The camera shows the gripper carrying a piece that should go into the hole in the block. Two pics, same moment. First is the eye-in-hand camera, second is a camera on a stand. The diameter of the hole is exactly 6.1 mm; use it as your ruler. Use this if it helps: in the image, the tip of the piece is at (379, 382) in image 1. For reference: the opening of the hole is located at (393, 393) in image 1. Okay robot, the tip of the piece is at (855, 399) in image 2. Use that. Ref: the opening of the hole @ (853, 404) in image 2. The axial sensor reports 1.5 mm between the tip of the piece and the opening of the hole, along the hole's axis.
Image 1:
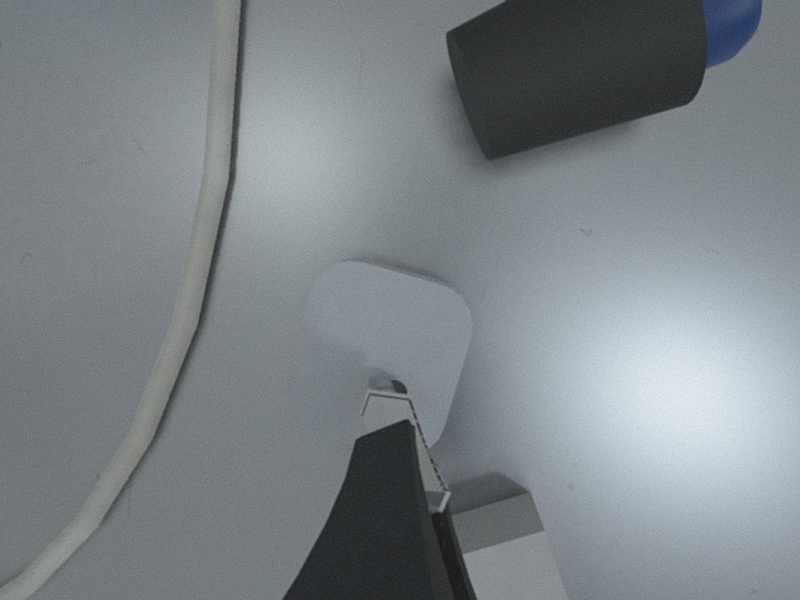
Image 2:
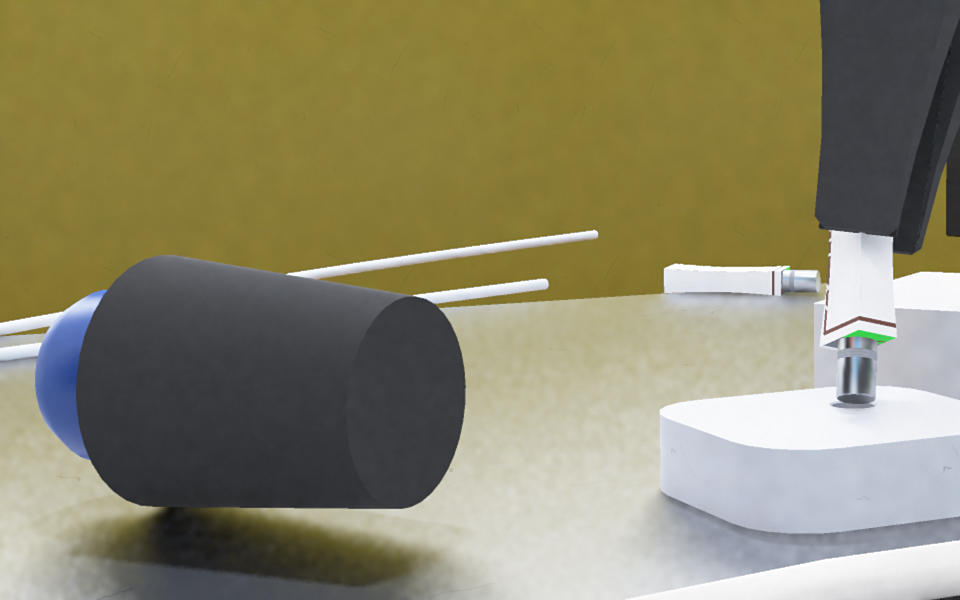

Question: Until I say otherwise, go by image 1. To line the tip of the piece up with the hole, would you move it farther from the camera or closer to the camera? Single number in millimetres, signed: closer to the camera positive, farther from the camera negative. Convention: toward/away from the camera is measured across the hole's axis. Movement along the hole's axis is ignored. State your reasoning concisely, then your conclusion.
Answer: Image 1: leading end at (379, 382), hole at (393, 393)
Image 2: leading end at (855, 399), hole at (853, 404)
Let g be the gap along the axis, d the offset away from image 1's camera, and s the offset to the right in image 1
s ≈ -3.8 mm
In image 1 it looks -1.6 mm out along the axis: 0.28 g + 0.96 d + 0.05 s = -1.6
In image 2 it looks 0.7 mm out along the axis: 0.98 g + 0.09 d + 0.15 s = 0.7
Solving: g = 1.5 mm, d = -1.9 mm
So: -1.9
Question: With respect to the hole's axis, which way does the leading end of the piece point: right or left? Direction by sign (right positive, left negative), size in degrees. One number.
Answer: -20
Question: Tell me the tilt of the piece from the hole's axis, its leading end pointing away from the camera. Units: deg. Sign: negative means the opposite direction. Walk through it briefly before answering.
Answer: Leading end at (379, 382)
10 mm back along its center line: (388, 409)
If it were straight, that would be at (375, 394)
The difference has a component of 11.4 px farther from the camera
At about 4.6 px/mm, that's 11.4 / 4.6 = 2.5 mm
Its tail end leans asin(2.5 / 10) = 14° that way, so its leading end points closer to the camera
So: -14
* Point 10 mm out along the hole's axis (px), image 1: (390, 406)
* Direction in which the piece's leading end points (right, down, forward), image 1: [-0.21, -0.45, 0.87]
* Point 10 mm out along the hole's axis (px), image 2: (853, 332)
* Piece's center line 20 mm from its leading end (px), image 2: (860, 259)
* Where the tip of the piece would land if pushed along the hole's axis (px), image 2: (855, 410)
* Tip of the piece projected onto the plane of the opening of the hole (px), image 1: (380, 380)
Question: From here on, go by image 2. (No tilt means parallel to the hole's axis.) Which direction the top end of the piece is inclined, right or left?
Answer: It is inclined to the right.
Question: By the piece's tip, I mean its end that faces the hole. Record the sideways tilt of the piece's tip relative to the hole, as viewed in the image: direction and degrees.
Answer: Left, 2°
